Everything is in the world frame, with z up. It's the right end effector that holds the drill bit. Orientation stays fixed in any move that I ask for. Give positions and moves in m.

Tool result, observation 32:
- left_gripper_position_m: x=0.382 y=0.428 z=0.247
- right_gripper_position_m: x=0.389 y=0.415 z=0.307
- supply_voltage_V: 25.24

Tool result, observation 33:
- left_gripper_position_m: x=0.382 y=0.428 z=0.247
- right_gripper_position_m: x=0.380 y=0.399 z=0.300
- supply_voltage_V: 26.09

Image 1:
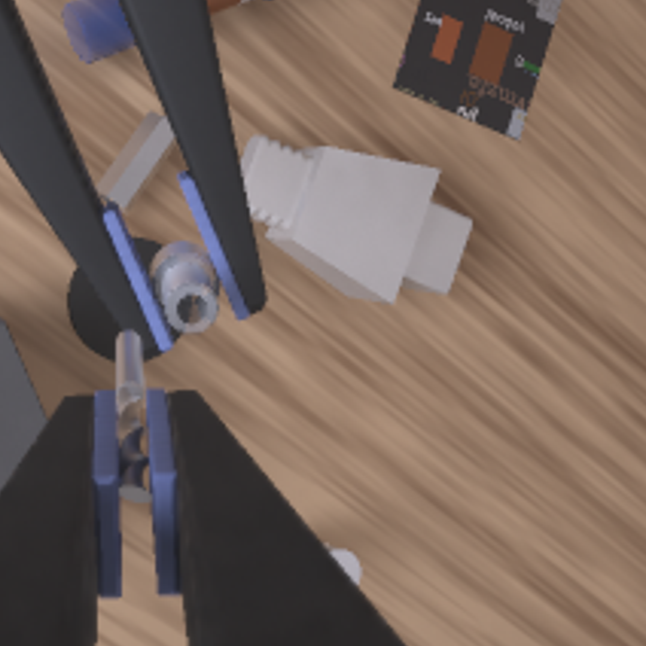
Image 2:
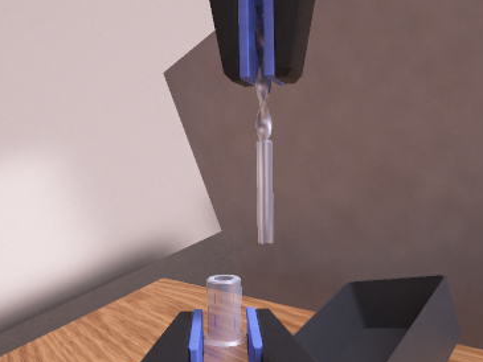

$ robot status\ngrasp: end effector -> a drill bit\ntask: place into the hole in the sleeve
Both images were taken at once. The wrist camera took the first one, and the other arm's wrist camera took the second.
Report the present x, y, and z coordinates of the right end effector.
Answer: x=0.380 y=0.399 z=0.300

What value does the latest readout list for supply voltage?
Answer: 26.09 V
